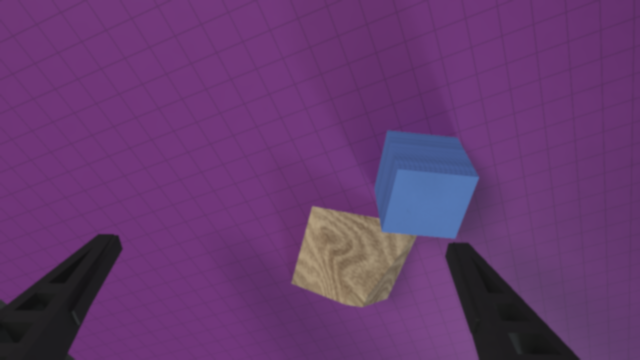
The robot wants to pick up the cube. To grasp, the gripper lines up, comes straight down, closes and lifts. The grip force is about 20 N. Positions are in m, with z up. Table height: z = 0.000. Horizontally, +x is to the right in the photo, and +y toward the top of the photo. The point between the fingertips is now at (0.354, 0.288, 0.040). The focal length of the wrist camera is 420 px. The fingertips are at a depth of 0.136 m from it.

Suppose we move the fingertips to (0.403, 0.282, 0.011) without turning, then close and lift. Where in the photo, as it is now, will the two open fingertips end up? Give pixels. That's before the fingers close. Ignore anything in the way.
(281, 203) and (552, 209)

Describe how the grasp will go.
It's held firmly, and lifts cleanly.
